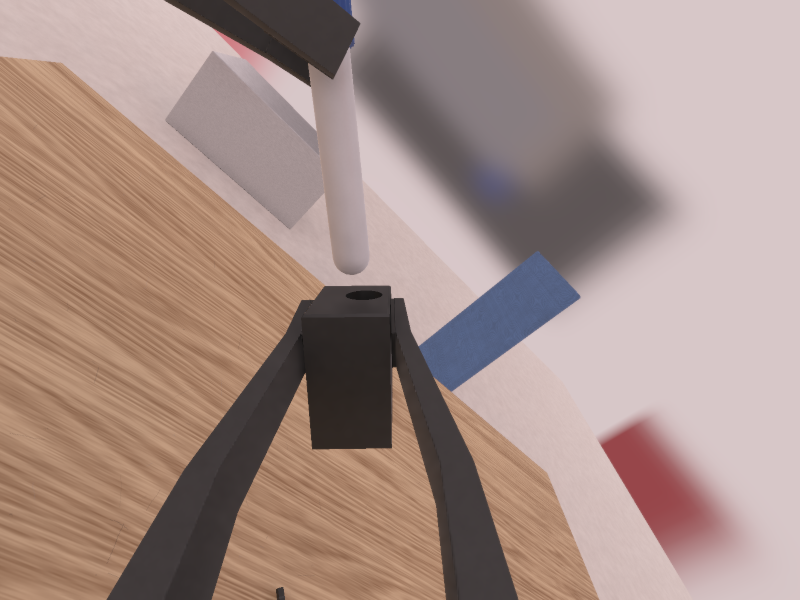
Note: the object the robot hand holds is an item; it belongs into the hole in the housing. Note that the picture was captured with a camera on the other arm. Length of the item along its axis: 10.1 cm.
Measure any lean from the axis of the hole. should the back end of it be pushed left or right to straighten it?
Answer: right

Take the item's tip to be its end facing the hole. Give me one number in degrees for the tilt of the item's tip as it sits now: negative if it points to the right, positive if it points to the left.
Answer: -4°

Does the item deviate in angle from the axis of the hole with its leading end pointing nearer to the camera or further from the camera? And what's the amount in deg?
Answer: 2 degrees further

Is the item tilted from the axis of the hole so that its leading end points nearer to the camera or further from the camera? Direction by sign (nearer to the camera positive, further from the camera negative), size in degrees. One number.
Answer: -2
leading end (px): (353, 274)
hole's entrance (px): (364, 295)
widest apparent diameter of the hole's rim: 37 px
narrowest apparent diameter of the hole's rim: 9 px
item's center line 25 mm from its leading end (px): (346, 215)
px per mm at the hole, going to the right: 2.3
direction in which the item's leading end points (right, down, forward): [0.07, 0.95, 0.32]
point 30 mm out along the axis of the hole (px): (361, 226)
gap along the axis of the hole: 10 mm
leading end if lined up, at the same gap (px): (363, 273)
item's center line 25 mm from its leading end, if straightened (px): (350, 215)
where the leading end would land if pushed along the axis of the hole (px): (354, 296)
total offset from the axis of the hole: 5 mm
